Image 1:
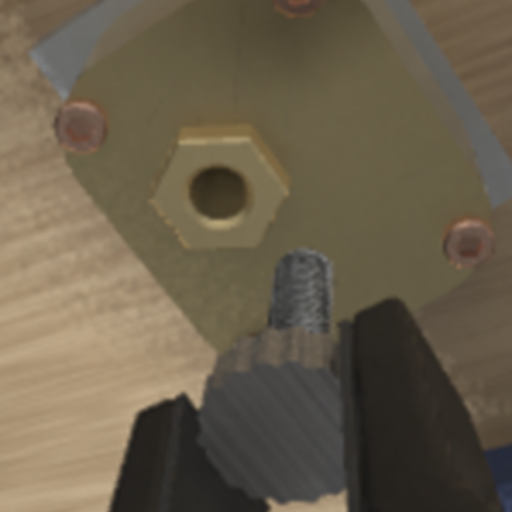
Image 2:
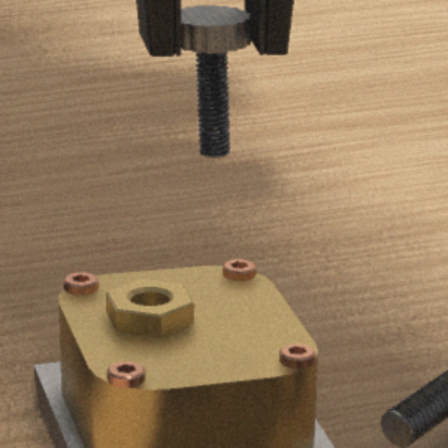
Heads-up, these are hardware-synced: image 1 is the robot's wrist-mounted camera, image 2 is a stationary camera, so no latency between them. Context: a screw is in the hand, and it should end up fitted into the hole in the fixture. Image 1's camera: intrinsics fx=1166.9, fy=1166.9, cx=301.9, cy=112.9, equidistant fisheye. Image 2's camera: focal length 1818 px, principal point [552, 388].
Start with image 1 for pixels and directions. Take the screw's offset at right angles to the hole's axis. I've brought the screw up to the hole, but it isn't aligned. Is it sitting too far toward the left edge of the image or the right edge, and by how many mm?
The right edge, 10.1 mm
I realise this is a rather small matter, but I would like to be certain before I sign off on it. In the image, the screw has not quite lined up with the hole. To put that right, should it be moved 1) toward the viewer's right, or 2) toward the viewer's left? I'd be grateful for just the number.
2
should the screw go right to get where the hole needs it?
no
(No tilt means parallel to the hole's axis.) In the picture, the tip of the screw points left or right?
right
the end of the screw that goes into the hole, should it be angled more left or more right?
left
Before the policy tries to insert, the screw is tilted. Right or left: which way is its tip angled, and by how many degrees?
Right, 3 degrees
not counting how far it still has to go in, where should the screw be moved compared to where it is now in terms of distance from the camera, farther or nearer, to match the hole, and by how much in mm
farther, 6.6 mm
